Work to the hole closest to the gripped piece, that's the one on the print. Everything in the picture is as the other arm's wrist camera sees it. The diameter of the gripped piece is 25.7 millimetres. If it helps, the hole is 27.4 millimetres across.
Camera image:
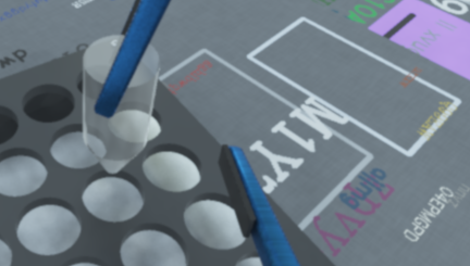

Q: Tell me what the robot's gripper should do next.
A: Move the gripped piece 0.17 cm to the right and 1.02 cm toward the viewer. Then guide it straight in.

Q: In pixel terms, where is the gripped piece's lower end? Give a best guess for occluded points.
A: [112, 167]

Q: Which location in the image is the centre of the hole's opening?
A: [113, 194]

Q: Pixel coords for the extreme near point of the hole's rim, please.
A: [110, 221]

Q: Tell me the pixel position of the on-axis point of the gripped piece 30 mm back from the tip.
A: [116, 123]

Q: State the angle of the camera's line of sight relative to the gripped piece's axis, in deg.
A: 35°

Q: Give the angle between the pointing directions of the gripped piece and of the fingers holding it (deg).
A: 21°

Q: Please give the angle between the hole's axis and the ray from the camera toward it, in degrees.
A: 33°

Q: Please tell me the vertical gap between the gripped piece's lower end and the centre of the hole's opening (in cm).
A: 0.59 cm

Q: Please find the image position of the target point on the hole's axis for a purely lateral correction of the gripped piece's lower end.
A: [114, 186]

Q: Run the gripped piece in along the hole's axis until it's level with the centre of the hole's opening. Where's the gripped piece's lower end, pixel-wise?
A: [111, 175]

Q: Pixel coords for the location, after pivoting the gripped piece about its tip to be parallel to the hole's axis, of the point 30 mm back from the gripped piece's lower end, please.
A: [117, 122]
